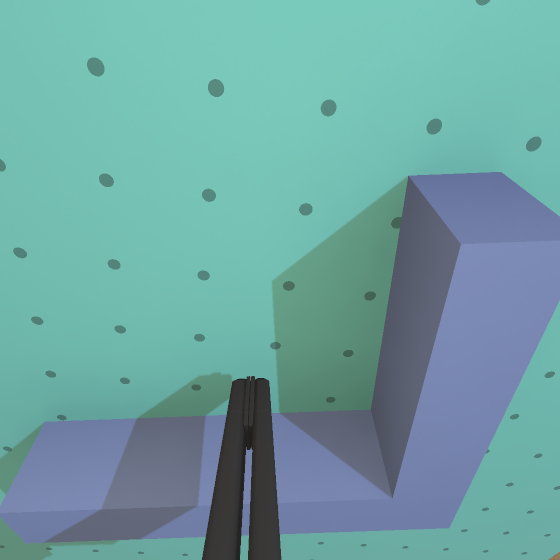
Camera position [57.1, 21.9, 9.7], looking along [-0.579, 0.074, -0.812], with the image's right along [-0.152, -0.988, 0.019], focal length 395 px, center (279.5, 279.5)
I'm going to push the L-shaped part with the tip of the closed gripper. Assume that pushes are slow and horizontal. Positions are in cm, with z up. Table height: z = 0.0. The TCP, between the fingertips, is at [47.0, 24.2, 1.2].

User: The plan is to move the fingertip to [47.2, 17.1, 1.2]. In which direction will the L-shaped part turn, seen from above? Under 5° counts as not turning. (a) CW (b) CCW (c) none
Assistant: a

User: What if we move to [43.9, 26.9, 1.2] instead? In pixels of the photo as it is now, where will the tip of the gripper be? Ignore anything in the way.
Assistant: [197, 448]

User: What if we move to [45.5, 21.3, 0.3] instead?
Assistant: [340, 385]

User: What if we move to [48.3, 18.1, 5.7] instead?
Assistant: [526, 490]
